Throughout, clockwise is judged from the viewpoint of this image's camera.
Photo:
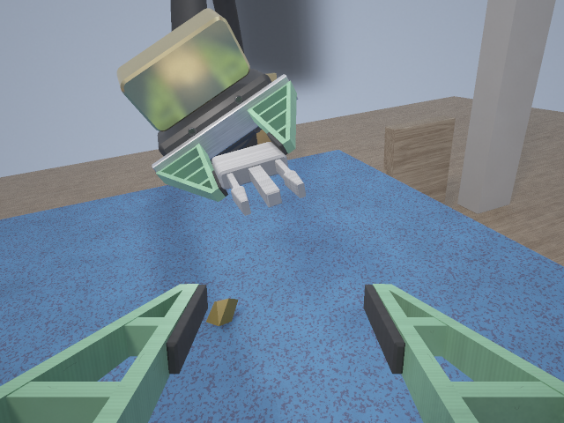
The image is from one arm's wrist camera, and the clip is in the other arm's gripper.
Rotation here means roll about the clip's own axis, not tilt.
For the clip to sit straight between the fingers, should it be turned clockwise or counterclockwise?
counterclockwise
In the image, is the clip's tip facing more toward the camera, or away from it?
toward
